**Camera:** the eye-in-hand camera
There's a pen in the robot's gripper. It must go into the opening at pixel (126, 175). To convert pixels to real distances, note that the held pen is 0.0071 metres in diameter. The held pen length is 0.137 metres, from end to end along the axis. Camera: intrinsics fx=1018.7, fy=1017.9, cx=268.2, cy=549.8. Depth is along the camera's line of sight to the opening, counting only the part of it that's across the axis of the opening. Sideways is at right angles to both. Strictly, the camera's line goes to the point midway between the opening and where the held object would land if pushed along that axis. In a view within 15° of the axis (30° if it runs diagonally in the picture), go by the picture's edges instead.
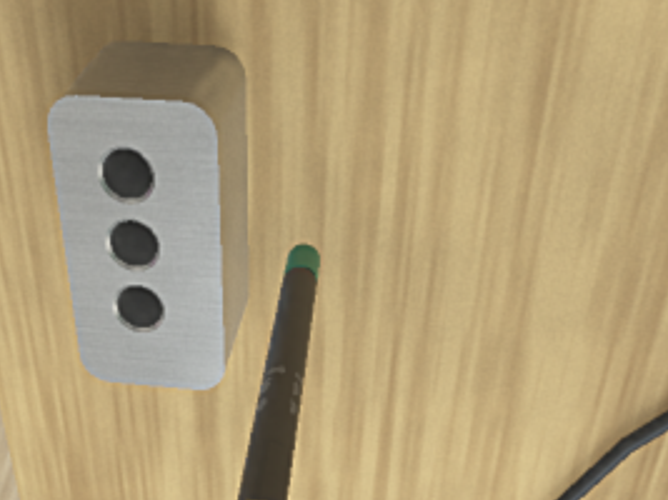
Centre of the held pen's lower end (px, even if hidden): (304, 258)
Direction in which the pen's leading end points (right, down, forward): [0.09, -0.60, 0.79]
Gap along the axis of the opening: 4.9 mm
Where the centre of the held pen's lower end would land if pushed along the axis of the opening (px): (306, 247)
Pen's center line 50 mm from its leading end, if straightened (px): (268, 389)

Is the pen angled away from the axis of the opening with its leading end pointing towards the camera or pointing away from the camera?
Away

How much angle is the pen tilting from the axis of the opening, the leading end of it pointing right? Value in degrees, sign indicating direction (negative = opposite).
-1
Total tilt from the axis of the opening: 6°
